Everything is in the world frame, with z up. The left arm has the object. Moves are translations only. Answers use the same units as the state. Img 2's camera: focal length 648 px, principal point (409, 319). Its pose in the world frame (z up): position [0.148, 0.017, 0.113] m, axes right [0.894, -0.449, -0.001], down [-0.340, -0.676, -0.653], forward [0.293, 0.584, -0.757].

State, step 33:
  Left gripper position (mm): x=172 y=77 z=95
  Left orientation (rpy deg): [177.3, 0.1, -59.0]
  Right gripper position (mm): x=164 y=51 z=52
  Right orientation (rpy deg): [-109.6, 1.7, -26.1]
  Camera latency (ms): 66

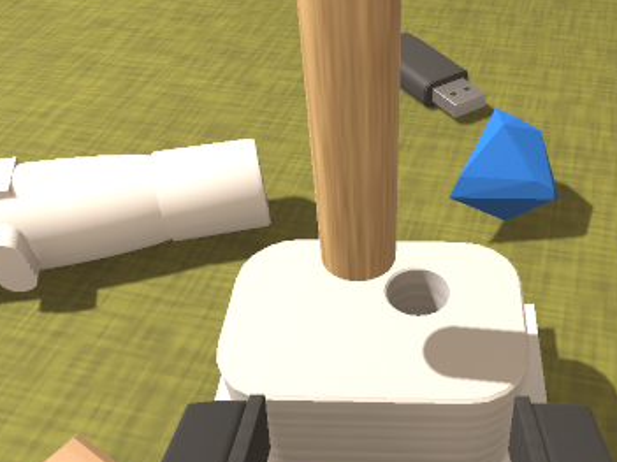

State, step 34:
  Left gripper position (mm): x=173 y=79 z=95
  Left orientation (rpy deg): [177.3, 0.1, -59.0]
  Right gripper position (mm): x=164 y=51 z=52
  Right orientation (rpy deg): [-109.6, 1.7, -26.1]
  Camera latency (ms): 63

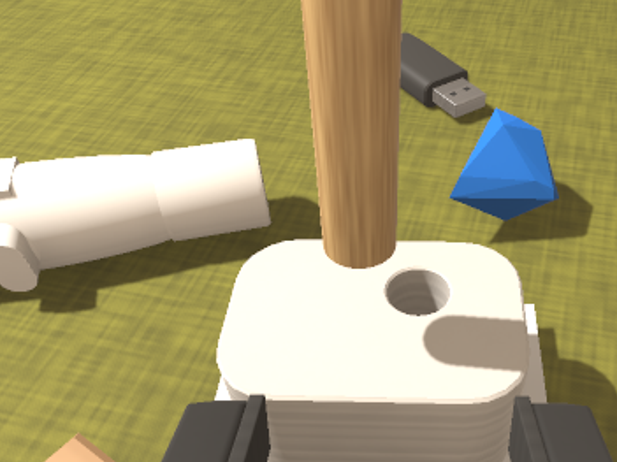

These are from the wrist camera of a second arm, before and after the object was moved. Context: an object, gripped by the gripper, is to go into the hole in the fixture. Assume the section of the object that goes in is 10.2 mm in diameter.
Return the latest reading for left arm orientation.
[177.3, 0.1, -59.0]
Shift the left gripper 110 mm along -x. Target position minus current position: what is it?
x=-110 y=0 z=0
